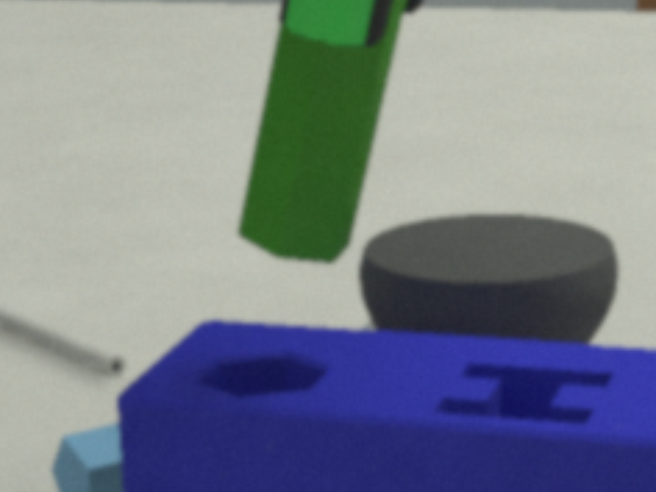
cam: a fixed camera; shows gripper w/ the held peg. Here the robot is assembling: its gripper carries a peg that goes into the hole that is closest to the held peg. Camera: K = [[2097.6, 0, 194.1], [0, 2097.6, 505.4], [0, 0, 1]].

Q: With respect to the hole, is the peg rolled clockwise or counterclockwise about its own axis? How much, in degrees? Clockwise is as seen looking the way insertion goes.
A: 2° counterclockwise
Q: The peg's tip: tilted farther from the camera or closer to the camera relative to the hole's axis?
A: Farther
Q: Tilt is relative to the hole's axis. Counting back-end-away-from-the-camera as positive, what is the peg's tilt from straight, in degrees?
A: -5 degrees
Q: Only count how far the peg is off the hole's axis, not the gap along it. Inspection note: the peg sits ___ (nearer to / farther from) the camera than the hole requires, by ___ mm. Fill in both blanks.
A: Farther from, 4.4 mm
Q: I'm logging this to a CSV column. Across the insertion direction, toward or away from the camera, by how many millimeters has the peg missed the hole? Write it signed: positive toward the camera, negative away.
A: -4.4
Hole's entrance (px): (262, 372)
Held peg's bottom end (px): (293, 242)
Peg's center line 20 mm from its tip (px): (314, 143)
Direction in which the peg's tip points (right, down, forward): [-0.18, 0.87, 0.46]
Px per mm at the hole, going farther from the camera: 1.7
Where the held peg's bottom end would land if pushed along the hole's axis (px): (297, 364)
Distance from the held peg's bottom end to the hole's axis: 8.1 mm
